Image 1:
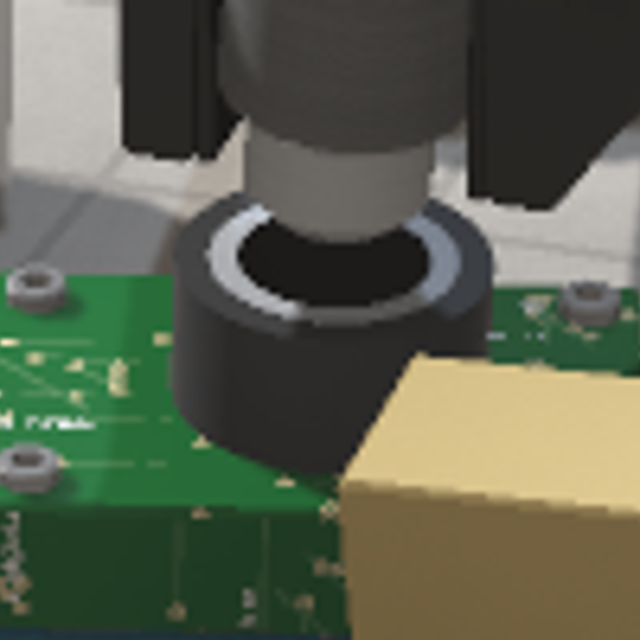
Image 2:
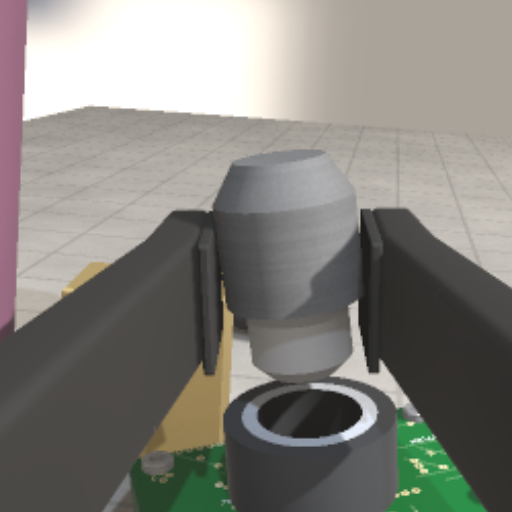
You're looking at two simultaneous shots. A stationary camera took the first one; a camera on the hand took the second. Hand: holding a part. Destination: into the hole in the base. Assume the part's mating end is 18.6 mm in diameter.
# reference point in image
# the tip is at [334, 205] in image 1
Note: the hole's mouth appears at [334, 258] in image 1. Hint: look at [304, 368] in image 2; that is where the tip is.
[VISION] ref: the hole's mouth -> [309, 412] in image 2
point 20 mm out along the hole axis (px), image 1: [341, 76]
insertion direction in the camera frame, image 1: [-0.03, 0.76, 0.65]
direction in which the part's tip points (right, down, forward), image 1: [-0.08, 0.72, 0.69]
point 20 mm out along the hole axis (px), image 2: [304, 310]
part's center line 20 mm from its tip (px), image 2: [291, 264]
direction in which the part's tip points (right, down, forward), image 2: [0.12, 0.96, 0.25]
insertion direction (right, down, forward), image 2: [0.05, 0.95, 0.30]
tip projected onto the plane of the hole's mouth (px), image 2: [306, 405]
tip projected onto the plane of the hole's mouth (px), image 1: [331, 273]
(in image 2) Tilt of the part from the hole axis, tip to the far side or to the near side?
near side
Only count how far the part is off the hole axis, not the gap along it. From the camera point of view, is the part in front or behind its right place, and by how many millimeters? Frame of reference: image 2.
Behind, 2.9 mm
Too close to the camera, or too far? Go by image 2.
Too far.
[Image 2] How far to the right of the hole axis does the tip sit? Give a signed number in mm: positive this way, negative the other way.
-0.6
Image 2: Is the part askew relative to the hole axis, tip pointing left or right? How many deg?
4 degrees right
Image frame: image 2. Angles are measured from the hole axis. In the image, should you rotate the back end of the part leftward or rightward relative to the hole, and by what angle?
Rightward, 4°
